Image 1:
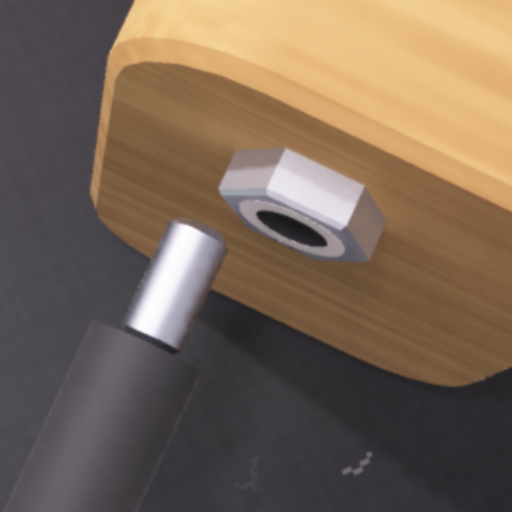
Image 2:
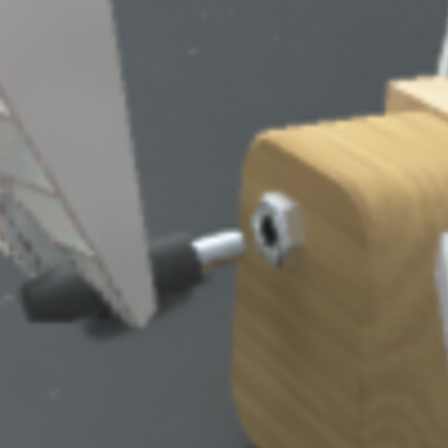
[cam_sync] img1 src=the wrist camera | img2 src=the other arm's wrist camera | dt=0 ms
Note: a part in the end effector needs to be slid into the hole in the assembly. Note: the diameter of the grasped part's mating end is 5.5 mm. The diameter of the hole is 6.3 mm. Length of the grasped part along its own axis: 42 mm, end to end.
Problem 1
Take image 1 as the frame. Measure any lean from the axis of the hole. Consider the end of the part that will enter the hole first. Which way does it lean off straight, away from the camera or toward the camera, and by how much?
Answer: Toward the camera, 5°
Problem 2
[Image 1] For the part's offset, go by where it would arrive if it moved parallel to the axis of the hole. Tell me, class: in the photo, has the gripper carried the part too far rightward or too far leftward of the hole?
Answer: It has carried it too far leftward.
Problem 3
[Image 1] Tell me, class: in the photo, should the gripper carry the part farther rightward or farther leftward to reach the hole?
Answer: It should carry it farther rightward.
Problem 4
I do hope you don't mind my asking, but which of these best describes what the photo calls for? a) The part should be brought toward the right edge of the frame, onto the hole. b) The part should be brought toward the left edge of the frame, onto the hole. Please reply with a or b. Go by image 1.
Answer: a
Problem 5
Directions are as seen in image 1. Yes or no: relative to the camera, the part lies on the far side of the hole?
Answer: Yes
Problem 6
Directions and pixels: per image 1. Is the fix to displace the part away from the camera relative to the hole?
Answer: No
